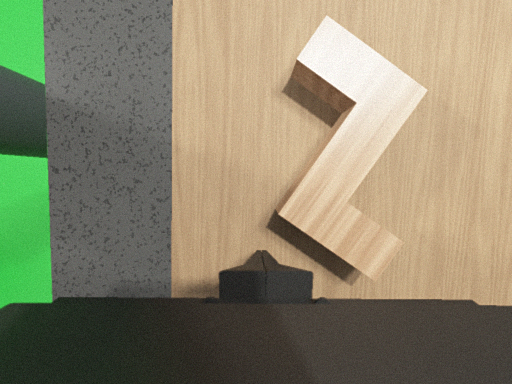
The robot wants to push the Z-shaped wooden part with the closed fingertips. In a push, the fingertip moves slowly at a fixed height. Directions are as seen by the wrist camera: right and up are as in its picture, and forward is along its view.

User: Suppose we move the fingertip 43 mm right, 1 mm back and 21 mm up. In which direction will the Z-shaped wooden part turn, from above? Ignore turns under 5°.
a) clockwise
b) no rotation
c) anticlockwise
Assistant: c
